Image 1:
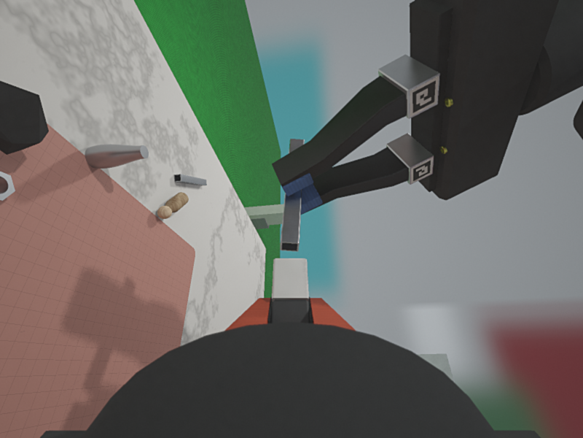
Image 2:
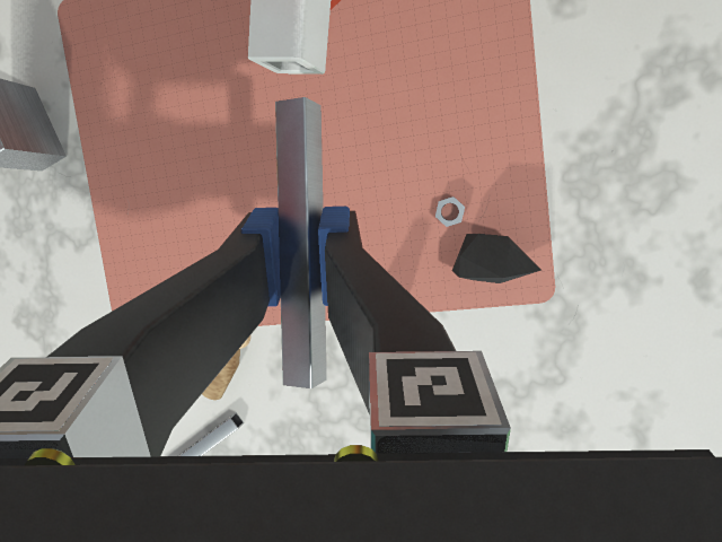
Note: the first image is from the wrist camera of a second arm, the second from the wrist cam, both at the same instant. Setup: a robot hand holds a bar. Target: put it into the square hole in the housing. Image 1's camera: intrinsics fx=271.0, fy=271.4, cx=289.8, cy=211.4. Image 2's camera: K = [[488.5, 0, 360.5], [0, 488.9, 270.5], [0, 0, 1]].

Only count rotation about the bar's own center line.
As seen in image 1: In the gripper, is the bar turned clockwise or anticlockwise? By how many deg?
clockwise, 23 degrees
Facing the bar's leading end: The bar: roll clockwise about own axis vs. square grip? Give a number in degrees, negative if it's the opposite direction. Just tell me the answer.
23
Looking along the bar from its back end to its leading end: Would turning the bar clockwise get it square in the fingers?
yes
